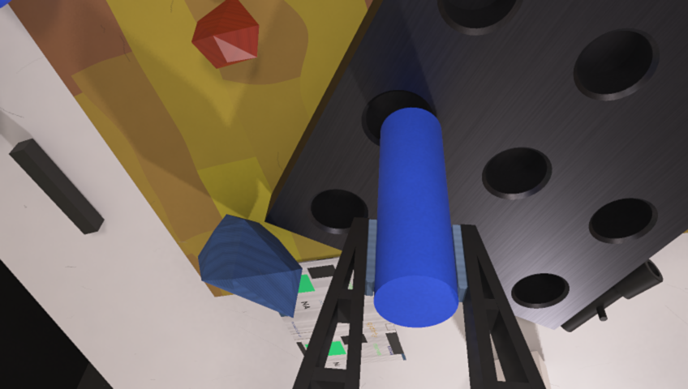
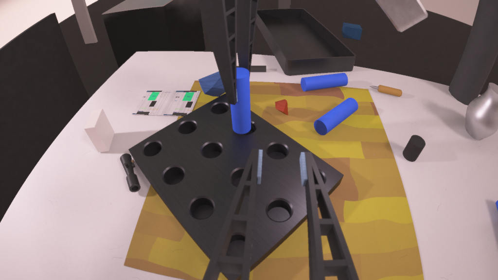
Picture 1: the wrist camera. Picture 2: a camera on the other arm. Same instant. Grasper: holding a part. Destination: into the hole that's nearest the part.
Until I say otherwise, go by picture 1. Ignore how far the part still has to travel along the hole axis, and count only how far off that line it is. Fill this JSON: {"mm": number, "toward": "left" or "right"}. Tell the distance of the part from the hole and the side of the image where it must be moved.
{"mm": 4, "toward": "left"}

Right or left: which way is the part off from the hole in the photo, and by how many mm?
Right, 4 mm

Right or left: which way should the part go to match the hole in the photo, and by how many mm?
Left, 4 mm

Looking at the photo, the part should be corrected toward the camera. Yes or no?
Yes

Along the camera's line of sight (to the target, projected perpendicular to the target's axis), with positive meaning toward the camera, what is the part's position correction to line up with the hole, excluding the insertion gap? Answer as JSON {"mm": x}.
{"mm": 3}

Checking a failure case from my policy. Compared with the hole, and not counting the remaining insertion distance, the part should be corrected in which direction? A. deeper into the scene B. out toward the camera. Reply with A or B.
B
